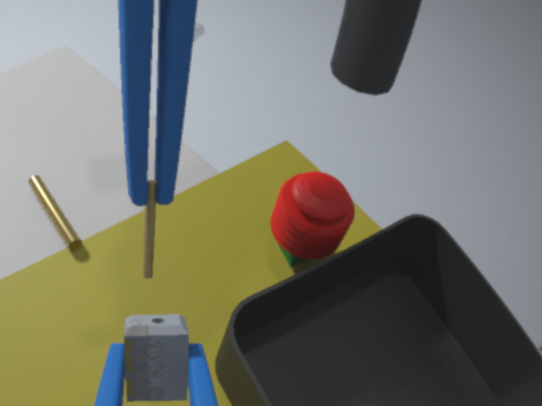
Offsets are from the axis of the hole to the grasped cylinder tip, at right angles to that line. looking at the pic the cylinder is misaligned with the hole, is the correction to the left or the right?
to the right
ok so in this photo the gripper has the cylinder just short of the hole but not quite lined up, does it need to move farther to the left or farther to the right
farther to the right
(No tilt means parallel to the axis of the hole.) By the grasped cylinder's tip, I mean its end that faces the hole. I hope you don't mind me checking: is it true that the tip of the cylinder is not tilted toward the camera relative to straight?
Yes
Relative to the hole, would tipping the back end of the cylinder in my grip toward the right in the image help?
No
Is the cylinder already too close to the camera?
No
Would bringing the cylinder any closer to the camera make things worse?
No
